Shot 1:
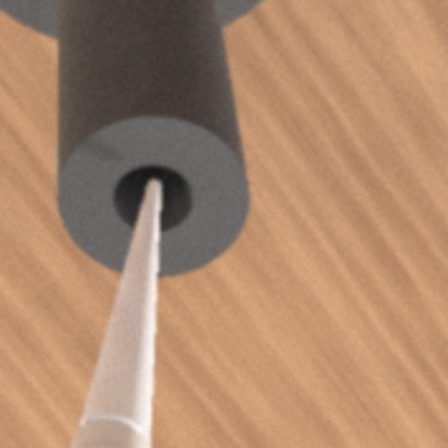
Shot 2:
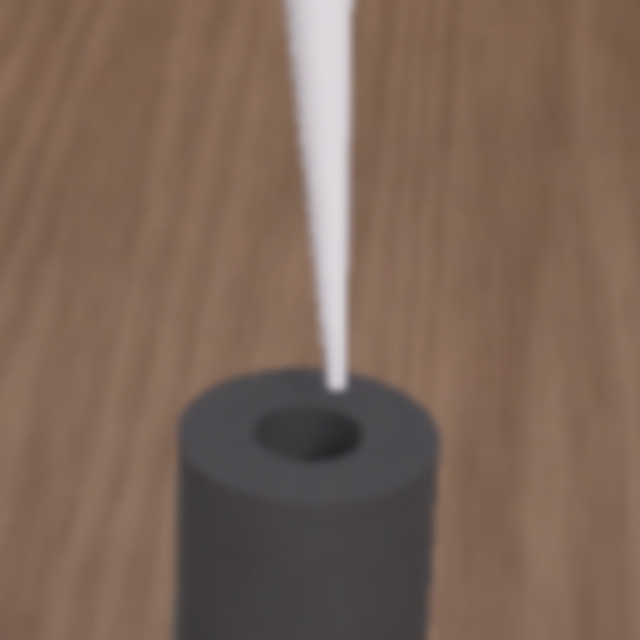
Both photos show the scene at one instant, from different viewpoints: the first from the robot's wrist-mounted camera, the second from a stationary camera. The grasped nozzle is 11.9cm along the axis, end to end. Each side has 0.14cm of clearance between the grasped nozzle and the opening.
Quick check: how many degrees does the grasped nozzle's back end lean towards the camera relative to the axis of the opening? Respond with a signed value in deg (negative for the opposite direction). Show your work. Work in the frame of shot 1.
If it were straight, the grasped nozzle would be seen about 33° from end-on
It's seen about 31° from end-on
Its back end leans 33 - 31 = 2° closer to the camera, so its tip points farther from the camera
So: 2

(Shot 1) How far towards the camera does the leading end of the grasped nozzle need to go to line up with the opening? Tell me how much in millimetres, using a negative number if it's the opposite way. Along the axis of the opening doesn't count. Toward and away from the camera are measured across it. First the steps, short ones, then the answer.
Shot 1: tip at (154, 185), opening at (153, 199)
Shot 2: tip at (335, 385), opening at (308, 433)
Let g be the gap along the axis, d the offset away from shot 1's camera, and s the offset to the right in shot 1
s ≈ 0.3 mm
In shot 1 it looks -1.6 mm out along the axis: 0.56 g + 0.83 d = -1.6
In shot 2 it looks 4.3 mm out along the axis: 0.86 g - 0.44 d - 0.26 s = 4.3
Solving: g = 3.1 mm, d = -4.0 mm
So: -4.0

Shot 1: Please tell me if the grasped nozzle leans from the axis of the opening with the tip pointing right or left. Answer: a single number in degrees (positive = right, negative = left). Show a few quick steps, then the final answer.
Tip at (154, 185)
30 mm back along its center line: (130, 336)
If it were straight, that would be at (167, 349)
The difference has a component of 36.6 px left
At about 9.86 px/mm, that's 36.6 / 9.86 = 3.7 mm
Its back end leans asin(3.7 / 30) = 7° that way, so its tip points right
So: 7

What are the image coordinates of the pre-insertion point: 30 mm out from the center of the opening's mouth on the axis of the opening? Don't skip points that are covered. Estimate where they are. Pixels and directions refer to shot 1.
(165, 360)

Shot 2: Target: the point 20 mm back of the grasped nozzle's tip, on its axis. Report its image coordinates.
(326, 171)

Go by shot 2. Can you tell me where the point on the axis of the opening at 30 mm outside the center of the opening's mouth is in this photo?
(320, 122)

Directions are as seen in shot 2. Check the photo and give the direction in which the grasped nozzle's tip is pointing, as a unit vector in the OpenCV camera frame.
[0.07, 0.94, 0.33]

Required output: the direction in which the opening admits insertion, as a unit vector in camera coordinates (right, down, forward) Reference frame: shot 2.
[0.00, 0.90, 0.44]

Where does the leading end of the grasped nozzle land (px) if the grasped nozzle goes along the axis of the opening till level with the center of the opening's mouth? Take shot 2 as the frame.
(334, 415)

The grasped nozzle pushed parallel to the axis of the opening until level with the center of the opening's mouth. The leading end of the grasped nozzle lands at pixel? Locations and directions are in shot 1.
(153, 171)

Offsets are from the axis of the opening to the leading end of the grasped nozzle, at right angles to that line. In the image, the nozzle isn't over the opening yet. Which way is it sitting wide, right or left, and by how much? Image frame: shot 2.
Right, 2.2 mm

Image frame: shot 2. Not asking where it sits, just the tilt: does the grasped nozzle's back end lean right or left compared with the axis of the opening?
left

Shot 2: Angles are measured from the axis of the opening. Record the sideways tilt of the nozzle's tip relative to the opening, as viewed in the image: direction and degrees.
Right, 5°
